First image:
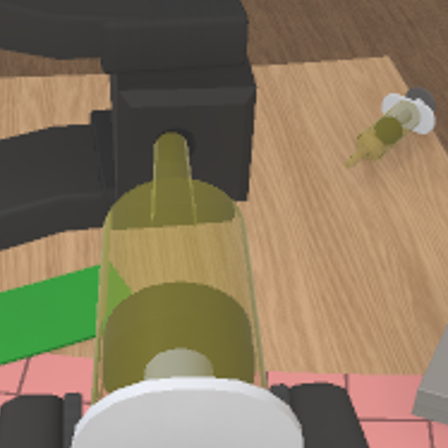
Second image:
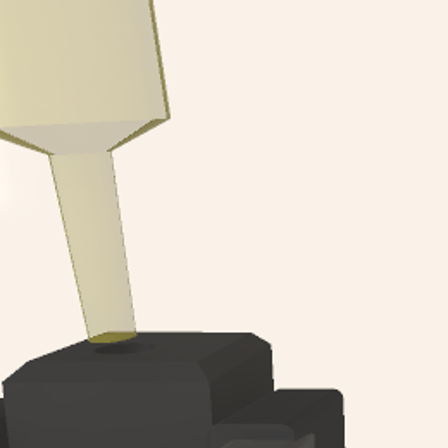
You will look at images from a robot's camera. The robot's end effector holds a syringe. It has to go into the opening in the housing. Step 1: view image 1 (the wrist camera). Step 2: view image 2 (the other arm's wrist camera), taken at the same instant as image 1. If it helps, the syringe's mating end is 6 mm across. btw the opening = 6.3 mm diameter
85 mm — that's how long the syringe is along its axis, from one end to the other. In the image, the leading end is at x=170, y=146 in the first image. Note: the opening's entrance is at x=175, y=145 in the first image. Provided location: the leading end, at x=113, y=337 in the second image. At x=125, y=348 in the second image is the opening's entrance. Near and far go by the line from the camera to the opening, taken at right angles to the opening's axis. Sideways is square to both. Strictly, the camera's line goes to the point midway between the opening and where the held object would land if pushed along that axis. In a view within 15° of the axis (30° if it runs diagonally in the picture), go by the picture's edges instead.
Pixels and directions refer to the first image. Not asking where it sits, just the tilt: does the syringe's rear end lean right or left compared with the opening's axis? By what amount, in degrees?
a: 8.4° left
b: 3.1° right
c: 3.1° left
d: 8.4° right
c
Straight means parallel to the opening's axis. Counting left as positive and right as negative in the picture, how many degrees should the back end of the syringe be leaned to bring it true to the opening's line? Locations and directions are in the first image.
-3.1°
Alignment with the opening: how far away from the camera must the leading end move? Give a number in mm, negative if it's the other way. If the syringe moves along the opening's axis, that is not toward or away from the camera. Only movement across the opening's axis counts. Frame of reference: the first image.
1
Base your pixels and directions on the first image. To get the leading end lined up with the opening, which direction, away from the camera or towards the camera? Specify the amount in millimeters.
Away, 1 mm
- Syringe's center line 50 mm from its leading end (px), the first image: x=179, y=381
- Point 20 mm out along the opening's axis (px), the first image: x=187, y=228
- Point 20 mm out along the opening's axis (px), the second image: x=108, y=164
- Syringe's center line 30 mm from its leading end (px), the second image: x=62, y=50
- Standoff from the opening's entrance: 1 mm
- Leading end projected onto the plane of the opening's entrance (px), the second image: x=114, y=349
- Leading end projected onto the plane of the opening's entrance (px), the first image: x=170, y=141
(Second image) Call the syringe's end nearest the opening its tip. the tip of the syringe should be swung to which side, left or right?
left
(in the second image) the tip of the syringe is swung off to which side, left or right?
right
